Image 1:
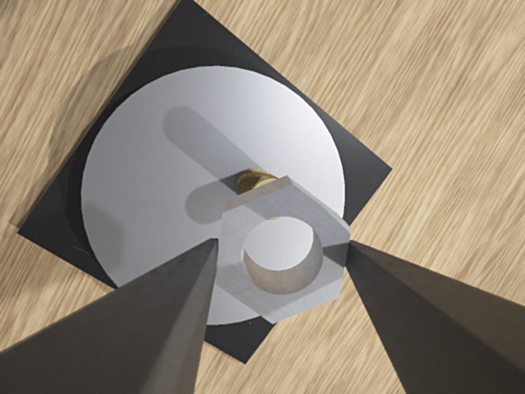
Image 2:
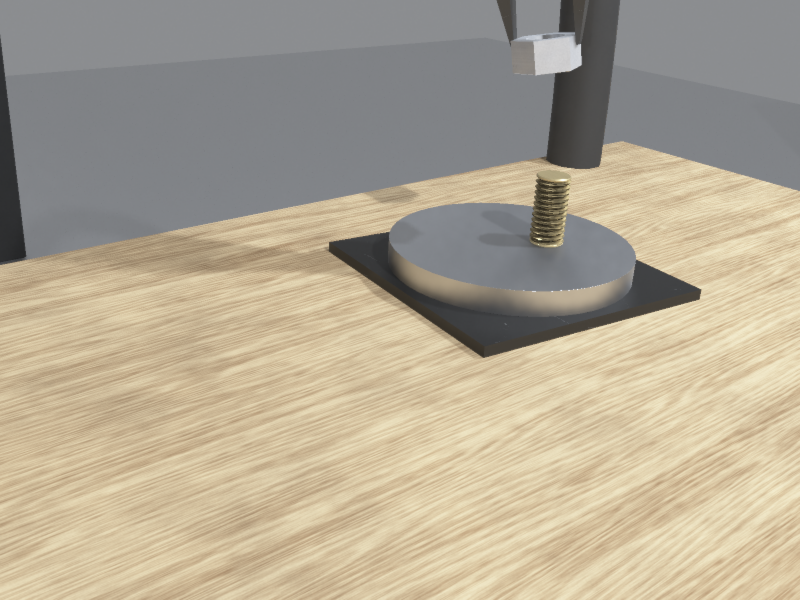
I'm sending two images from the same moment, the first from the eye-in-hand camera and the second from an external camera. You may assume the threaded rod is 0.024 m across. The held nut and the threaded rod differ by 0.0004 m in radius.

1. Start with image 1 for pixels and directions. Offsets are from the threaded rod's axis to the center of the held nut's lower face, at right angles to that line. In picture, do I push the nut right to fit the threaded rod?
Yes

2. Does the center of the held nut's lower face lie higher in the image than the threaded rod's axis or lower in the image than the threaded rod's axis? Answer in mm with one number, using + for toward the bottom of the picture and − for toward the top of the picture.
0.4

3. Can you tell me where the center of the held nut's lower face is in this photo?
(278, 237)

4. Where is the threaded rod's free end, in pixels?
(271, 199)

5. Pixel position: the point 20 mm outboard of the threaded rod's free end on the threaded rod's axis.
(280, 206)

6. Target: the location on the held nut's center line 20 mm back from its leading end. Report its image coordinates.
(282, 256)

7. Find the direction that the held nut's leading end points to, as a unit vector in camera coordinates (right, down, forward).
[-0.01, -0.20, 0.98]

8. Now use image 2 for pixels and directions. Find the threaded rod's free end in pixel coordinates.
(554, 174)

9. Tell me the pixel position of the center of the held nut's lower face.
(547, 69)

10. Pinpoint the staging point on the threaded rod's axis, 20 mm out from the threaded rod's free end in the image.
(557, 145)

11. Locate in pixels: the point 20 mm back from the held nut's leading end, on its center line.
(545, 37)

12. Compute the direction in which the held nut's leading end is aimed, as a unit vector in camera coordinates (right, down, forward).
[0.11, 0.93, 0.35]

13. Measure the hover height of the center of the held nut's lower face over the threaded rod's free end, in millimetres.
68.1 mm

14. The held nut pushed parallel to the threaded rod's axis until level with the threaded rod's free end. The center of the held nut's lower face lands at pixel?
(535, 172)

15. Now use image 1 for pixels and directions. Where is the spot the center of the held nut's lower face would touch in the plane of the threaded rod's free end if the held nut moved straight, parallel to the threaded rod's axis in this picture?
(247, 200)

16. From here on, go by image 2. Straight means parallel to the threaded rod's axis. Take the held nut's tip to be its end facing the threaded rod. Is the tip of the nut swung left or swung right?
It's swung right.

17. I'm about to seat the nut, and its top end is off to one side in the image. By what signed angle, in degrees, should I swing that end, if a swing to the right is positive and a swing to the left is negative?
9.8°
